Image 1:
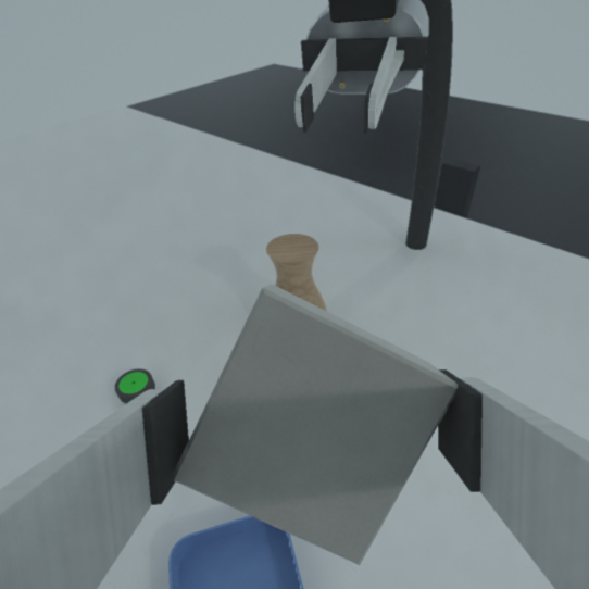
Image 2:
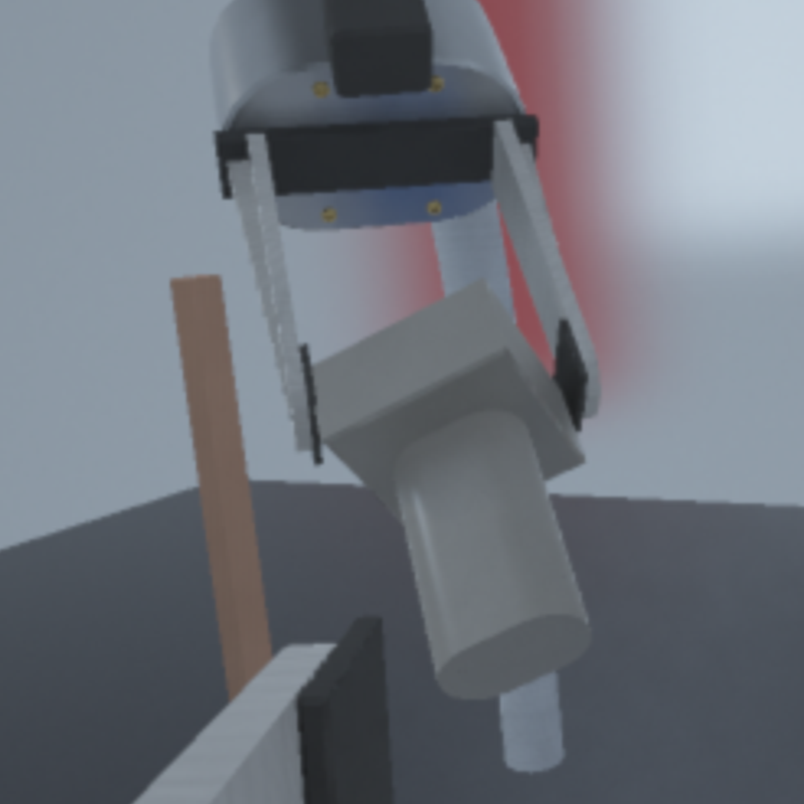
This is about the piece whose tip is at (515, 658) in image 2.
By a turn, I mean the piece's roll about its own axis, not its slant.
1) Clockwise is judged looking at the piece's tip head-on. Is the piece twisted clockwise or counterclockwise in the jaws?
counterclockwise
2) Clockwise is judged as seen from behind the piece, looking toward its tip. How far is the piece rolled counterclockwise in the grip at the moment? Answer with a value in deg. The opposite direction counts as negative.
-29
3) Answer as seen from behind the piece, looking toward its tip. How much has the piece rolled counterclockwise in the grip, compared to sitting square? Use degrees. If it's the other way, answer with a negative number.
-29
